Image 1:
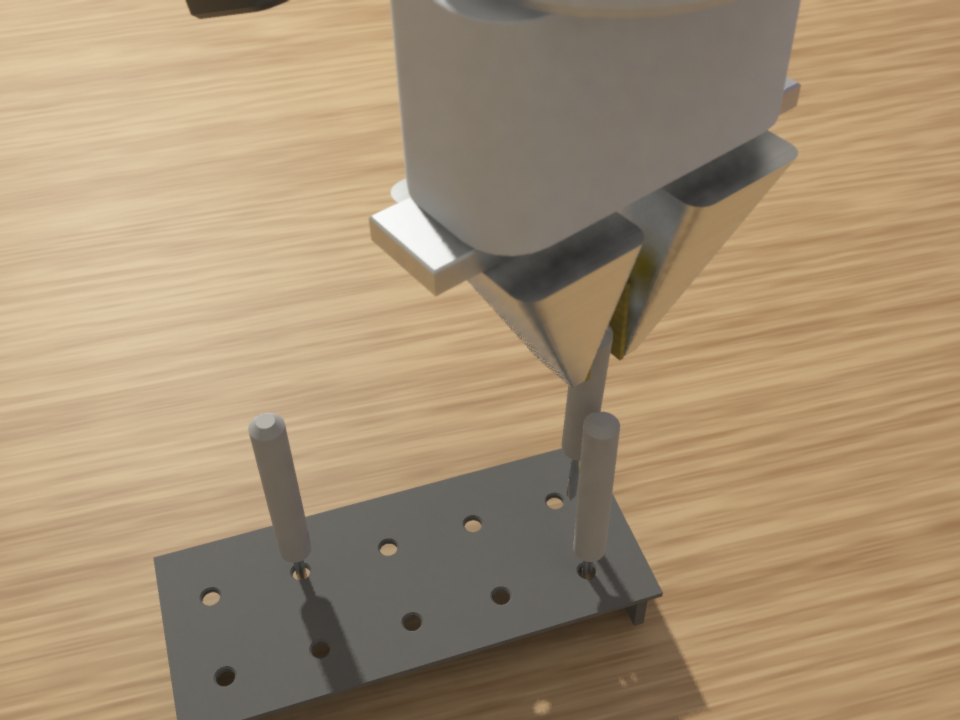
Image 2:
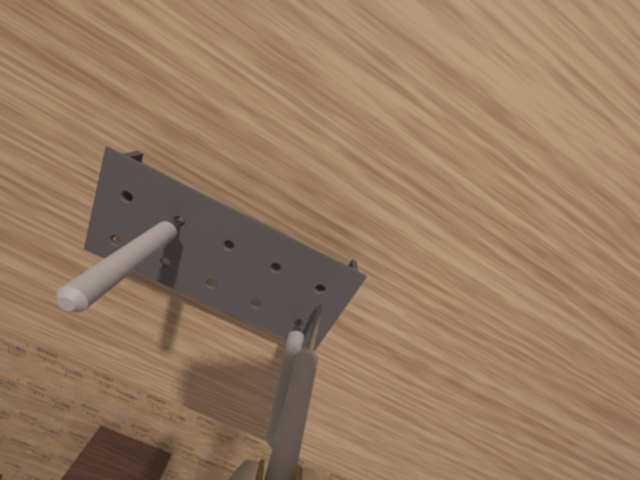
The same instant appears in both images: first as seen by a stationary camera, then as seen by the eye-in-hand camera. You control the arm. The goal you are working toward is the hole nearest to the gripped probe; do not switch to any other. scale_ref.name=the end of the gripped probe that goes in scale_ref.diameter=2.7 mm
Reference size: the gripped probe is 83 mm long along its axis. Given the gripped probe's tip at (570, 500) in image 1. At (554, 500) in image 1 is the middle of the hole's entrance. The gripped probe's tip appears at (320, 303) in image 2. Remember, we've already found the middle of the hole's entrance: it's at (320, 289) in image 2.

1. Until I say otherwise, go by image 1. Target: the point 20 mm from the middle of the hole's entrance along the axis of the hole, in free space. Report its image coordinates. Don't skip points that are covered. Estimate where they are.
(557, 456)
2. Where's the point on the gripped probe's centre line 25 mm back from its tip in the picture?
(576, 456)
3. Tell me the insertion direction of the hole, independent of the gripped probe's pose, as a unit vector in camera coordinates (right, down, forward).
[0.02, 0.69, 0.72]
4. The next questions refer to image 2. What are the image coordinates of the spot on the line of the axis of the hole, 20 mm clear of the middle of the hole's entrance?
(317, 314)
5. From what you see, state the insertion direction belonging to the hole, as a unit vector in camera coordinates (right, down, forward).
[0.05, -0.41, 0.91]
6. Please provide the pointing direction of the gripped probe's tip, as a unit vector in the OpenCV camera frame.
[0.16, -0.51, 0.84]
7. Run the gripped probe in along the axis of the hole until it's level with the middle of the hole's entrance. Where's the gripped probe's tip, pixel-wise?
(321, 297)
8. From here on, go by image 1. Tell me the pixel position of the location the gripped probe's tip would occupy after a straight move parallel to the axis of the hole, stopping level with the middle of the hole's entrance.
(569, 509)
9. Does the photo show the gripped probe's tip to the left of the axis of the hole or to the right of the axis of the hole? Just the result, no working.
Right
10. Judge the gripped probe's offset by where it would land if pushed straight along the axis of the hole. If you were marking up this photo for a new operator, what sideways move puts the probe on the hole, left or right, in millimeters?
Left, 4.3 mm
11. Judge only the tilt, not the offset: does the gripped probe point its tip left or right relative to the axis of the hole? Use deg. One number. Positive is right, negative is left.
-2
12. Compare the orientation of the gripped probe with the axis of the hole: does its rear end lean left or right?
Right
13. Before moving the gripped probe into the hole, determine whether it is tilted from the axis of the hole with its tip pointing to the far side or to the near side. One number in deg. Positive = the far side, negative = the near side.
+10
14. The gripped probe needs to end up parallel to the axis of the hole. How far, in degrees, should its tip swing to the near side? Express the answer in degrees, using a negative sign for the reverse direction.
+10
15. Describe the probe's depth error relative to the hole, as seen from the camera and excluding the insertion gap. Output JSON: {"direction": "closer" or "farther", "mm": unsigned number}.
{"direction": "closer", "mm": 2.7}
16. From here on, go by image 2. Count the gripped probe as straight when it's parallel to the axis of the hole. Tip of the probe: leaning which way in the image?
Right
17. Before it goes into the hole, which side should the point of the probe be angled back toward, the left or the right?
It should be angled back toward the left.
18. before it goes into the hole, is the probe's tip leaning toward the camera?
yes
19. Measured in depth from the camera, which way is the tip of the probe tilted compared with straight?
Toward the camera
